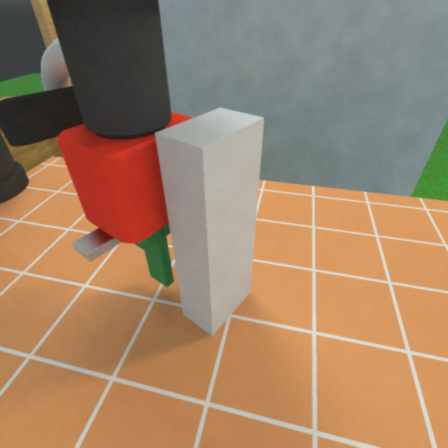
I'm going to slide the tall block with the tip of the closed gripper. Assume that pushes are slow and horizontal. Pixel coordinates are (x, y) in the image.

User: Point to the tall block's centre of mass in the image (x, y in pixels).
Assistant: (215, 235)
